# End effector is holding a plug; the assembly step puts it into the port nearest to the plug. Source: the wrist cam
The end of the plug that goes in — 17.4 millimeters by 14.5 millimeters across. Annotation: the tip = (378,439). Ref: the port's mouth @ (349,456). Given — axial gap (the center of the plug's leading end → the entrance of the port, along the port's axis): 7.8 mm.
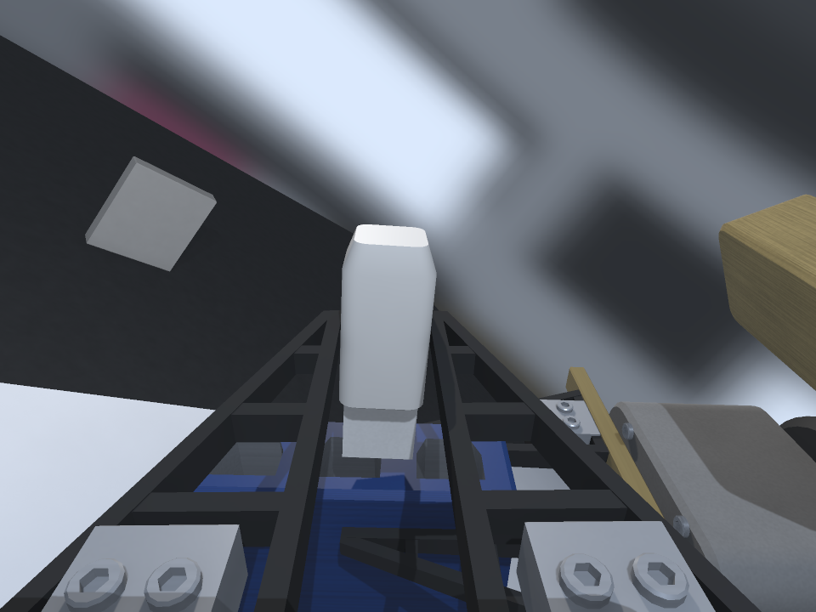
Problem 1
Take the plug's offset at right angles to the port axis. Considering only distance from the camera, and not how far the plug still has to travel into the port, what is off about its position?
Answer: It is too close to the camera
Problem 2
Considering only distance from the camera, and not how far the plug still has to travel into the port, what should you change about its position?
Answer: Move it farther from the camera
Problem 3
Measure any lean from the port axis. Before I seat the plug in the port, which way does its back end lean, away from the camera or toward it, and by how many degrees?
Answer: Away from the camera, by 3 degrees.
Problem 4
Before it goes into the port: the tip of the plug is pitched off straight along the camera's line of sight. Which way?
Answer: Toward the lens
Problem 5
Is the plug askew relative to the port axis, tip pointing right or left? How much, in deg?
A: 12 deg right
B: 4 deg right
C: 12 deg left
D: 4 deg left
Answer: D
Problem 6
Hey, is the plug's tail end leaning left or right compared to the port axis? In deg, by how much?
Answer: Right, 4 deg
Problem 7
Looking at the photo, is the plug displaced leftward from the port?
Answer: No
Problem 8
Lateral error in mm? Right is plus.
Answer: 8 mm
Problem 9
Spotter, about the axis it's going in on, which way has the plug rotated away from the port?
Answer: Counterclockwise
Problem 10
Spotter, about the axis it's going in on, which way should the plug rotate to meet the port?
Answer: Clockwise
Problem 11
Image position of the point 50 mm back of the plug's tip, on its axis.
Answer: (389,257)
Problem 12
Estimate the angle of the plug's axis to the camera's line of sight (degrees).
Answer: 51 deg
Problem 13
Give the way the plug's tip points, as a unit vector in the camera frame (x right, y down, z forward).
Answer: [-0.07, 0.92, 0.39]
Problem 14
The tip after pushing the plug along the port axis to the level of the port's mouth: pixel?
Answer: (378,462)
